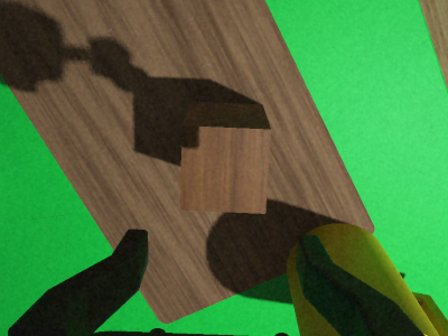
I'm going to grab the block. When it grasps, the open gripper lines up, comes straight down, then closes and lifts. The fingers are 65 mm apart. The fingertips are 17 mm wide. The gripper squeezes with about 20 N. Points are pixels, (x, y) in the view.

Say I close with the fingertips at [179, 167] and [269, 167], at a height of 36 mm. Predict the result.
It's held firmly, and lifts cleanly.
